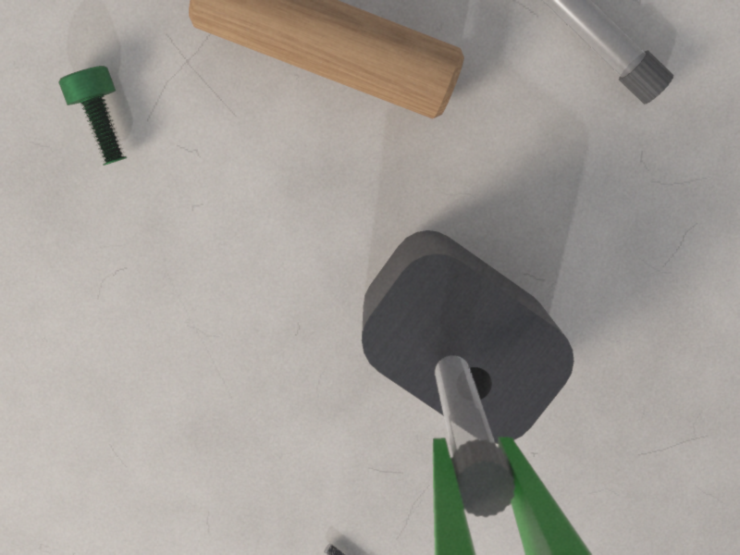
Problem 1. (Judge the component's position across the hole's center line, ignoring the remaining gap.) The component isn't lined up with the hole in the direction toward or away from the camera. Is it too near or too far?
Too near
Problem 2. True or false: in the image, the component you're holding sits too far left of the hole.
True
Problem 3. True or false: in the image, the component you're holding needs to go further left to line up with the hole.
False
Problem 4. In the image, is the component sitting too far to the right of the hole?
No
